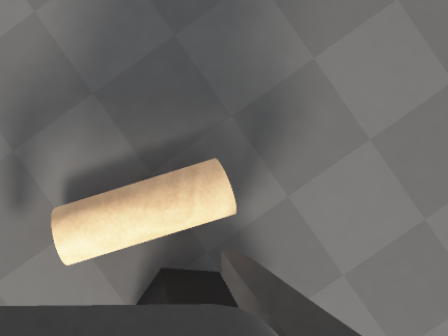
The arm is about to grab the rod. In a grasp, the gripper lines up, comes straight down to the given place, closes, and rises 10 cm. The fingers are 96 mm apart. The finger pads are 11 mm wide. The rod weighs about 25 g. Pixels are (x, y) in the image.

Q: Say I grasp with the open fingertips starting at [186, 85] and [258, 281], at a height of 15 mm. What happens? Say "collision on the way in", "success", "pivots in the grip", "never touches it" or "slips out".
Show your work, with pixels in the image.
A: Way in: clear.
The fingers overlap it by 11 mm from their tips.
Width at the pads: 25 mm
Once gripped, the pads press on it about 5° from head-on.
Weight: about 25 g
Center of mass: [142, 210], 38 mm horizontally from the middle of where it's gripped
The pads can hold that.
Answer: success
